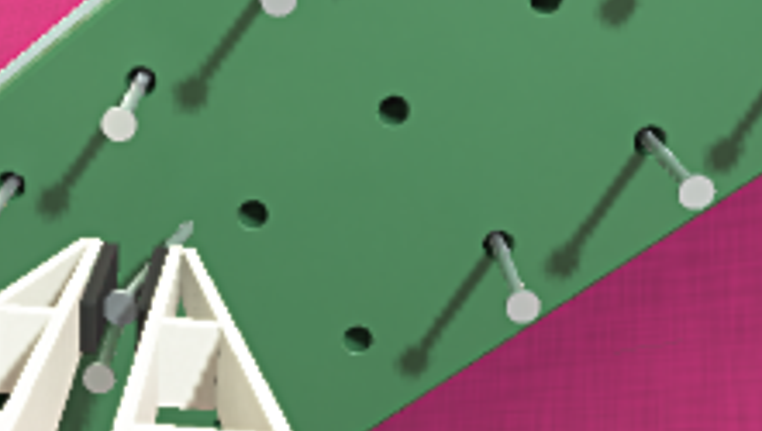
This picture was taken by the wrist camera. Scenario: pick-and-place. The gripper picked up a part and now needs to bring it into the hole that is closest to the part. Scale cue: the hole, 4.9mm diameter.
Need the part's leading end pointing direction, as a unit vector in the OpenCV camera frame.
[0.25, -0.30, 0.92]
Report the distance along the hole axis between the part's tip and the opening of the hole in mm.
4 mm
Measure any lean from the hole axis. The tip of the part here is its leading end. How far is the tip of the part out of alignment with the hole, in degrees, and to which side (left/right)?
10 degrees, right
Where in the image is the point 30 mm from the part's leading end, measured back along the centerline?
(138, 286)
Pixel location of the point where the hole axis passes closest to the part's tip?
(251, 223)
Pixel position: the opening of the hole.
(252, 215)
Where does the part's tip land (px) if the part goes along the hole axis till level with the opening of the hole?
(194, 214)
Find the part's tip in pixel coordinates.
(192, 222)
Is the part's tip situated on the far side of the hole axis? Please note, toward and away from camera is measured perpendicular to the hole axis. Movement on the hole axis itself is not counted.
yes
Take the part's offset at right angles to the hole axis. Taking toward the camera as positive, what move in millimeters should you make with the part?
2 mm
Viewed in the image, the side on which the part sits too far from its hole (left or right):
Left
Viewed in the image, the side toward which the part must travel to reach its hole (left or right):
Right
